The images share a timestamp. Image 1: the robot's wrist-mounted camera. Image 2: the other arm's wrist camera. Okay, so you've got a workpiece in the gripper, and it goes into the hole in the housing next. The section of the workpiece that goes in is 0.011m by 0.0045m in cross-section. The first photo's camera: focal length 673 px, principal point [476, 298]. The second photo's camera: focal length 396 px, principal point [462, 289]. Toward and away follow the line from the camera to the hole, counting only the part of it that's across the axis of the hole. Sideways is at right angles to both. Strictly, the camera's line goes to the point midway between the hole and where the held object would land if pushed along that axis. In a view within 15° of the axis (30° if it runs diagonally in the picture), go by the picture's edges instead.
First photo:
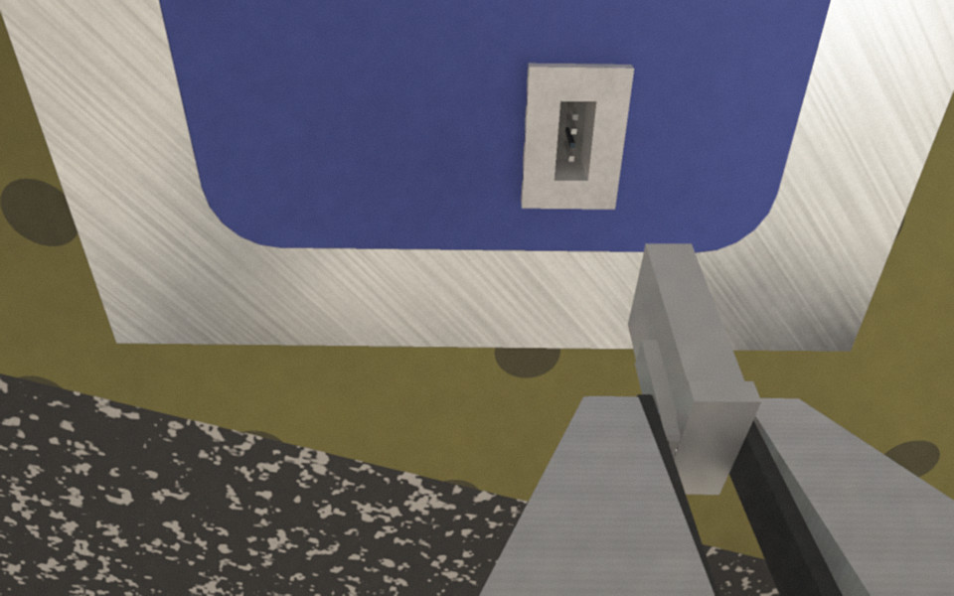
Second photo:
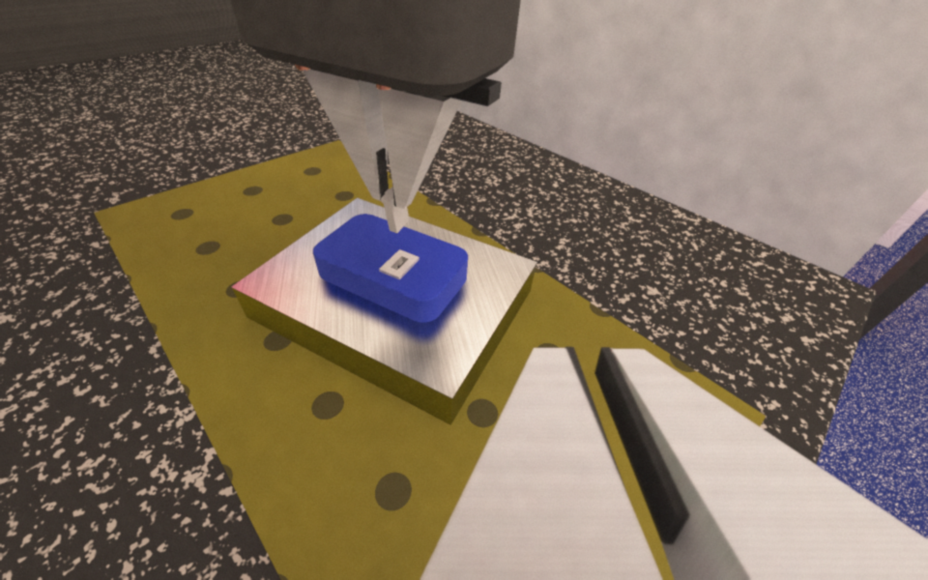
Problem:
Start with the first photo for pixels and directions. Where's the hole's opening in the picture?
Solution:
[574, 142]

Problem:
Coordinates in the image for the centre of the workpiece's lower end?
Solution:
[657, 284]

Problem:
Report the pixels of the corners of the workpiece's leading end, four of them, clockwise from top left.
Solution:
[645, 241], [690, 242], [668, 323], [627, 322]

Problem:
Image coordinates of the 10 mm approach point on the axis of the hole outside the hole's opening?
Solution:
[584, 170]

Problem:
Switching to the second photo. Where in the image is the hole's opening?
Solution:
[399, 262]

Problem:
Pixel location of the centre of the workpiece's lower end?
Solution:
[399, 225]

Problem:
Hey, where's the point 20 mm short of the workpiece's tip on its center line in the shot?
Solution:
[393, 193]

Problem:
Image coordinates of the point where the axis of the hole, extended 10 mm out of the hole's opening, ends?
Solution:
[398, 249]

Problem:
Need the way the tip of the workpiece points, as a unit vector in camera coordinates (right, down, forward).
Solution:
[0.02, 0.61, 0.79]

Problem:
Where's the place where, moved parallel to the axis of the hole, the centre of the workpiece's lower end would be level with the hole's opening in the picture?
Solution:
[403, 270]

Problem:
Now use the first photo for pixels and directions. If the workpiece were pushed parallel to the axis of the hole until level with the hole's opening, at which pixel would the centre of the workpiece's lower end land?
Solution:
[609, 171]

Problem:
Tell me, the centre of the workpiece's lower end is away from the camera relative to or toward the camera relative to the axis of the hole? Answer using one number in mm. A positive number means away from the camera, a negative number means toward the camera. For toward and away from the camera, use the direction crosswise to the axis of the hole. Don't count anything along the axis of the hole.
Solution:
6.1

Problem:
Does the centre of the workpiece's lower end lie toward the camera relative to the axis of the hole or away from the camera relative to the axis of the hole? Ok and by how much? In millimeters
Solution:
away, 6.1 mm

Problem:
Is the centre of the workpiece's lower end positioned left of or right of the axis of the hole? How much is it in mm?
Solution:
right, 3.1 mm

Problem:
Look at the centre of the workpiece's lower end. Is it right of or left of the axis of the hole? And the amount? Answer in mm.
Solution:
right, 3.1 mm

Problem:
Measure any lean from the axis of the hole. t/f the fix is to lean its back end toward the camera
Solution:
true

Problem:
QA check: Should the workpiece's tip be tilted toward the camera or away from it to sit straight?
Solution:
The tip should be tilted 8° away from the camera.

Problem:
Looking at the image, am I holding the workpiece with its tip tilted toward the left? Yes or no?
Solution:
No

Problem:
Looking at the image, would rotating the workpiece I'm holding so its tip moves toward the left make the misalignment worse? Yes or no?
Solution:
No
